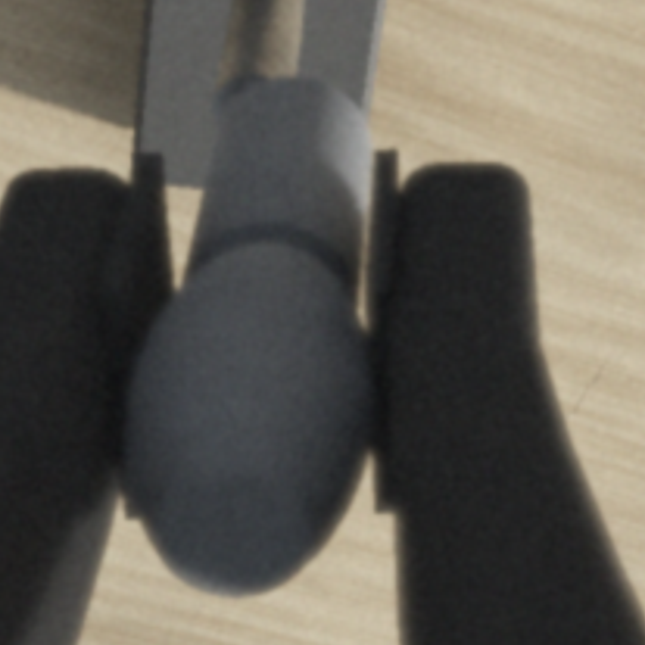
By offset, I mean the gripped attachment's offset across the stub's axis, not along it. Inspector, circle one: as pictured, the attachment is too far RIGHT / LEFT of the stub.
Right

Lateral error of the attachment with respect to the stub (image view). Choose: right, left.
Right
